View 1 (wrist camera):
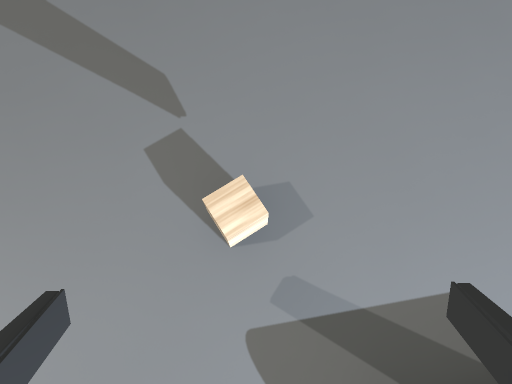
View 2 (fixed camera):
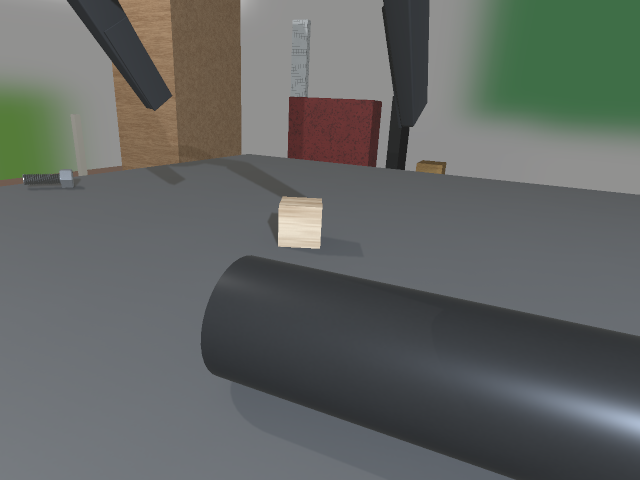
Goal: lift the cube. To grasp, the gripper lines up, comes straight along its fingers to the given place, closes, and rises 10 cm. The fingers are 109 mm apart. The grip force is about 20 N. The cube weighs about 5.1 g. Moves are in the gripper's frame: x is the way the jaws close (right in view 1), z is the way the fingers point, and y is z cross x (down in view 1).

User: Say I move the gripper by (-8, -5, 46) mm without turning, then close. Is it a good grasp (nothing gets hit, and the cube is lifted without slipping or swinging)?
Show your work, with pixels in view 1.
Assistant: Open fingertips: (98, 229) and (375, 223)
Their height above the table: 28 mm
Way in: clear.
Between the pads: nothing. They close 5 mm short of it.
Answer: No.

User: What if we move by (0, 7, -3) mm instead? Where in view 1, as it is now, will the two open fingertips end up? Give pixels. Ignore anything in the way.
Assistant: (66, 333) and (450, 326)

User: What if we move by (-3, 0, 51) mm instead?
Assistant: (114, 235) and (381, 230)

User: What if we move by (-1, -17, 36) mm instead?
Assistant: (102, 208) and (403, 202)

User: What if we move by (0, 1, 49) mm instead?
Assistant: (122, 238) and (391, 233)

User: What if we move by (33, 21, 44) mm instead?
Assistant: (204, 288) and (471, 283)

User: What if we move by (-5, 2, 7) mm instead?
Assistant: (64, 300) and (421, 293)
